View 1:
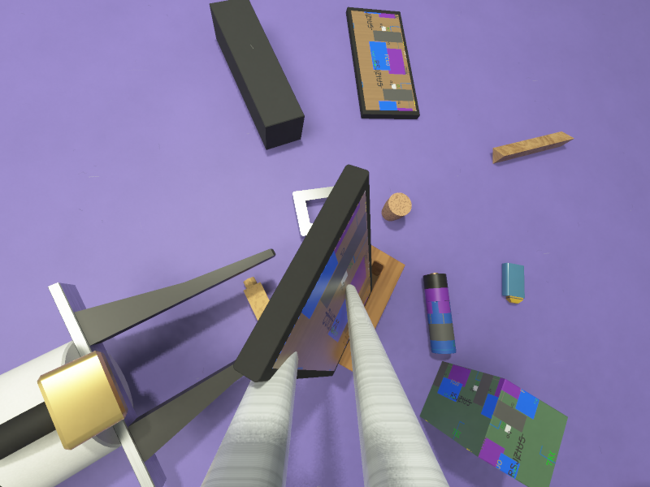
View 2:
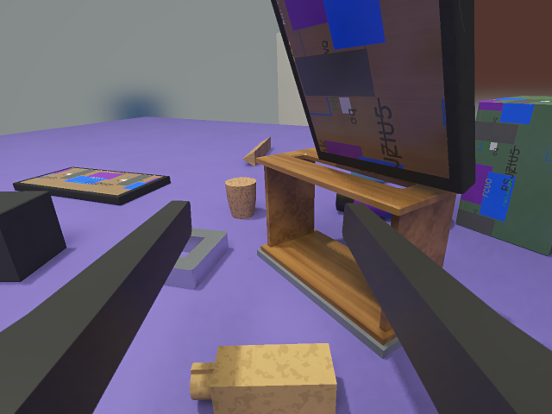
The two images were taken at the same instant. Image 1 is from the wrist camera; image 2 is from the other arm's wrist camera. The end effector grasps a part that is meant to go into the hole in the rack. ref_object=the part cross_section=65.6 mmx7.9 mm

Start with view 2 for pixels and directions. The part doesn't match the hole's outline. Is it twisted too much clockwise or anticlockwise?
anticlockwise

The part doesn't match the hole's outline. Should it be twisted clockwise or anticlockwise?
clockwise

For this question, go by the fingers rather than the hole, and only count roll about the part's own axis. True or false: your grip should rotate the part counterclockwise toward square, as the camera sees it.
True

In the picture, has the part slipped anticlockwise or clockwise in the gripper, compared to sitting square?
clockwise

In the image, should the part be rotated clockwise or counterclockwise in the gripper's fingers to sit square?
counterclockwise

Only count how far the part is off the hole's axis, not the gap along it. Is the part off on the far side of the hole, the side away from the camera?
No

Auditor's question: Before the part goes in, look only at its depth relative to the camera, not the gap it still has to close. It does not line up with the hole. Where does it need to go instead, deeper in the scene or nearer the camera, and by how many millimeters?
Deeper in the scene, 14.2 mm

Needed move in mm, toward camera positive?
-14.2 mm

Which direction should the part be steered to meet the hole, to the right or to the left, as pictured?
It should be steered to the left.

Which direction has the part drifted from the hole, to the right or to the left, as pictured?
It has drifted to the right.

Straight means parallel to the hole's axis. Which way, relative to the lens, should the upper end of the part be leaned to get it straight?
Away from the lens

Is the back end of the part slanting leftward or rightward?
It slants leftward.

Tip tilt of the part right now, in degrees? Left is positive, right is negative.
-14.0°

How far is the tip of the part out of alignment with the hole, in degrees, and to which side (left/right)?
14.0 degrees, right
